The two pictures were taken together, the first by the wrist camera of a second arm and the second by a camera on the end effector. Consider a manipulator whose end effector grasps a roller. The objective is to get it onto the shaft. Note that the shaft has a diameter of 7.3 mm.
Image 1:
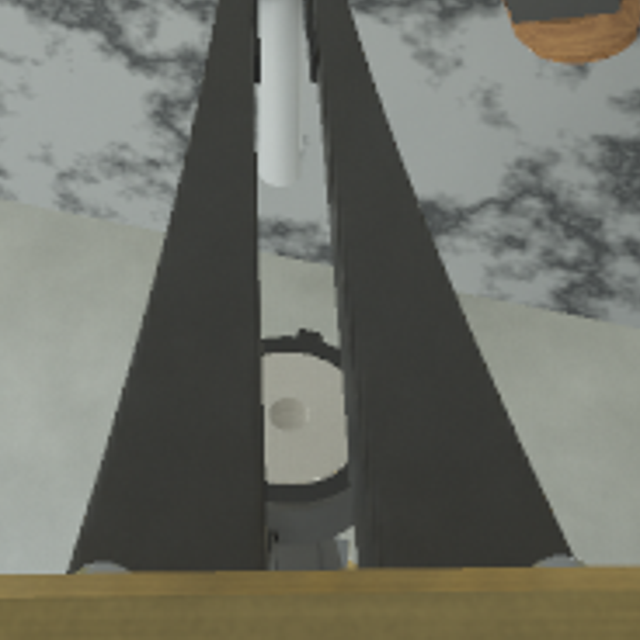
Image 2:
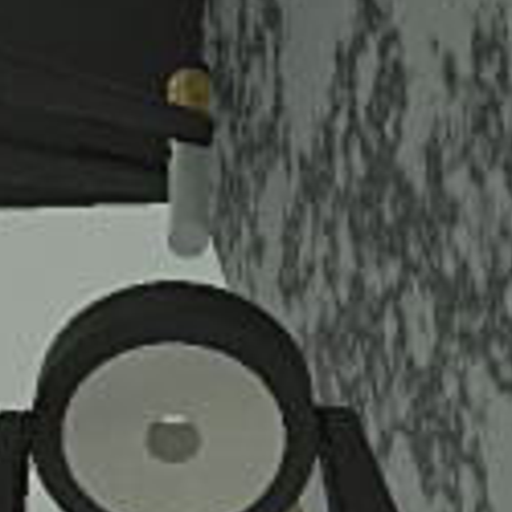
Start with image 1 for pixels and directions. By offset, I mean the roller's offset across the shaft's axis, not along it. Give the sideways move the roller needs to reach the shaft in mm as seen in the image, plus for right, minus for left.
-1.5 mm
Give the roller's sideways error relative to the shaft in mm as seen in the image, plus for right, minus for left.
+1.5 mm
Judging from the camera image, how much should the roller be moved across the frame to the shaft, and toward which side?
1.5 mm toward the left
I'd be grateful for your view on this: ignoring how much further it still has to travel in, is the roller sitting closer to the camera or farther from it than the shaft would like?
closer
